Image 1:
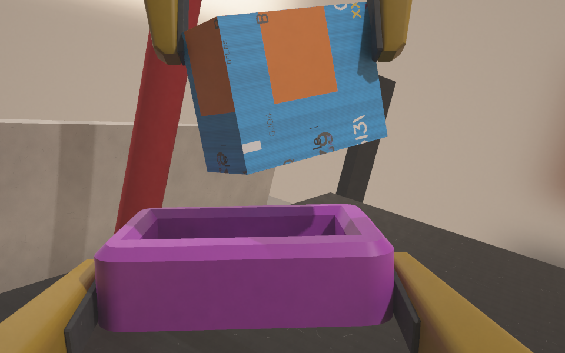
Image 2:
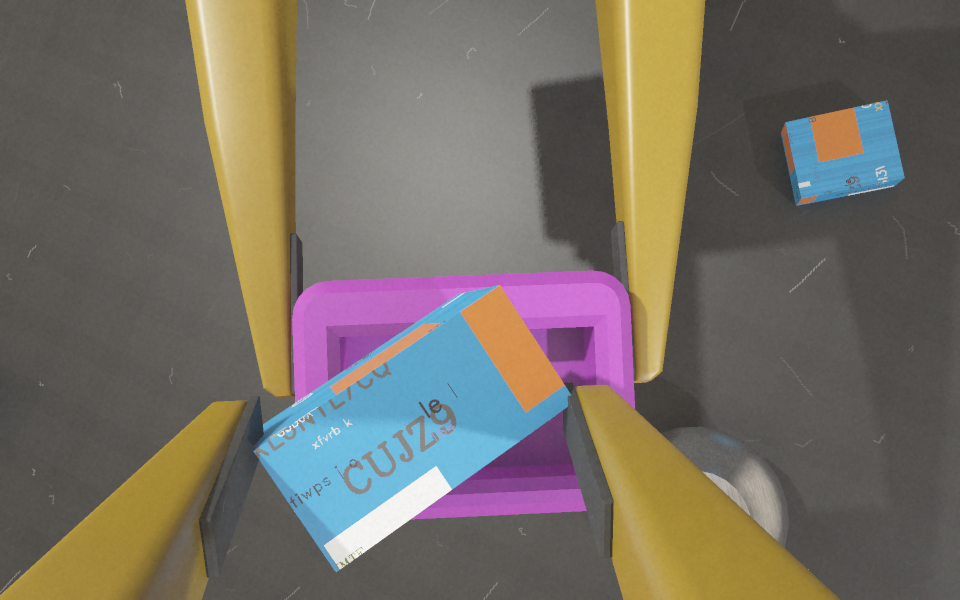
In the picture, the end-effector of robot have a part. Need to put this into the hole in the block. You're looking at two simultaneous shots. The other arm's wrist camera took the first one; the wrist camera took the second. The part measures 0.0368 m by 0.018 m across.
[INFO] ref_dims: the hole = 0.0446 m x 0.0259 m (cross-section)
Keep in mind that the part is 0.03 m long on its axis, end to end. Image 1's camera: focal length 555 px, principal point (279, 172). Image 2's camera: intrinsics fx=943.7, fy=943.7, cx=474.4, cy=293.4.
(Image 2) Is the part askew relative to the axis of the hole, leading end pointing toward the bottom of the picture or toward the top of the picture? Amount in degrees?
0.7° down
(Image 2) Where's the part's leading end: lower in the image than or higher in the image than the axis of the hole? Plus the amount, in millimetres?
1.4 mm higher
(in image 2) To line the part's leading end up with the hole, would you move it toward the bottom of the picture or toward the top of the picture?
down
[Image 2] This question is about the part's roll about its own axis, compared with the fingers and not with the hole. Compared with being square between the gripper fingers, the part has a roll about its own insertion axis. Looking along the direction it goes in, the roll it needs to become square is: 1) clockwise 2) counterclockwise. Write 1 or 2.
1
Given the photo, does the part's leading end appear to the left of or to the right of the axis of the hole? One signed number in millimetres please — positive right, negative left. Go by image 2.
-12.6
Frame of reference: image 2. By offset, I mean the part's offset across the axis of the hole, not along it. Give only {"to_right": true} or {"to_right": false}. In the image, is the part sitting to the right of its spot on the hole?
{"to_right": false}
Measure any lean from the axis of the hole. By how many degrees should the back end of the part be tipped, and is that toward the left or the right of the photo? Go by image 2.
9.4°, toward the left.
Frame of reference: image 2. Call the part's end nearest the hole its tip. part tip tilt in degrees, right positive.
-9.4
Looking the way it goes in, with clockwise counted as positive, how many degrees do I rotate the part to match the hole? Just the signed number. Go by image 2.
+31.2
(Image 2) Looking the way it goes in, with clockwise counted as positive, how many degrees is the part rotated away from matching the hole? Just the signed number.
-31.2
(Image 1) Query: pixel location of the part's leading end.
(298, 154)
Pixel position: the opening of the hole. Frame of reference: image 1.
(244, 220)
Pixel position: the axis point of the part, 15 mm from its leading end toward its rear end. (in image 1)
(286, 86)
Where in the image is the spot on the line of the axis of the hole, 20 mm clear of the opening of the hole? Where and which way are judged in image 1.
(242, 132)
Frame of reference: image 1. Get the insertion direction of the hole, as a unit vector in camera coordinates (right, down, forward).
[0.02, 0.99, 0.14]
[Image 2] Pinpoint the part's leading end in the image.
(393, 406)
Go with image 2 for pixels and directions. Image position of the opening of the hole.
(470, 406)
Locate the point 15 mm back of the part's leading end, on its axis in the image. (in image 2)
(405, 415)
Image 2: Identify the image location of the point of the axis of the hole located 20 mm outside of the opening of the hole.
(474, 418)
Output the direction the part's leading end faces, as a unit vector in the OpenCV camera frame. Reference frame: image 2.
[-0.20, 0.04, 0.98]
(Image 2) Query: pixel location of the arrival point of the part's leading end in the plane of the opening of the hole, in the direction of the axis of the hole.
(397, 398)
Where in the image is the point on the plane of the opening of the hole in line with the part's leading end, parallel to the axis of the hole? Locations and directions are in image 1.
(299, 221)
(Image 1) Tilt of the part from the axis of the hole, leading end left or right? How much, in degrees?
9.4° right
